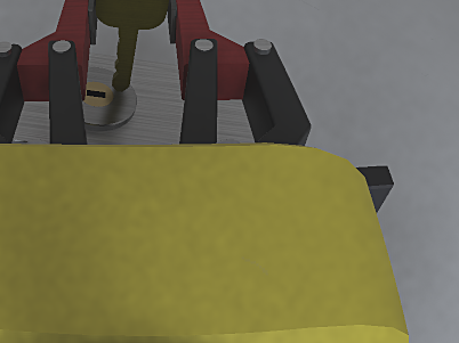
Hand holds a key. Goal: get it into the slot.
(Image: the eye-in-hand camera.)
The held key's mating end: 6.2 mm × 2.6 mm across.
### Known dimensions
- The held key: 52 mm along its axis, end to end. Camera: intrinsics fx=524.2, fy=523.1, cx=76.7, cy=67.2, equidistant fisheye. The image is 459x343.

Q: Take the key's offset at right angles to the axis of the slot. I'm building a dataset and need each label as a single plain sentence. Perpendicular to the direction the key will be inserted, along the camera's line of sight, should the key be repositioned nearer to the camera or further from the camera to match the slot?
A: It should be repositioned nearer to the camera.
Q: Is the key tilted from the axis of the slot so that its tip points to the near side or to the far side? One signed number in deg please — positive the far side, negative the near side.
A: 6
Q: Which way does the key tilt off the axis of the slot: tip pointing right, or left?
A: Right
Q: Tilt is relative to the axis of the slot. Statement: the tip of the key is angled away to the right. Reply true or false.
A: true
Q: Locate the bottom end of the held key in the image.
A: x=119, y=89
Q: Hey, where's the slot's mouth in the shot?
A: x=96, y=94
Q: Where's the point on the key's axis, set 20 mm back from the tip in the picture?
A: x=125, y=48
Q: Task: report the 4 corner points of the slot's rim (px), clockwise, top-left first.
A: x=86, y=89, x=105, y=92, x=105, y=98, x=86, y=95
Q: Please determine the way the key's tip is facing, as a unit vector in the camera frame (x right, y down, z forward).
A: [-0.04, 0.69, 0.72]
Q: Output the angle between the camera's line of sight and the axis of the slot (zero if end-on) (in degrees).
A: 46
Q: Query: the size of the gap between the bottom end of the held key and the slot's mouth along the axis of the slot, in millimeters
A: 0
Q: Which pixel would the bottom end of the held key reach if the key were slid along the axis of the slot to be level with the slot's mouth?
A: x=119, y=89
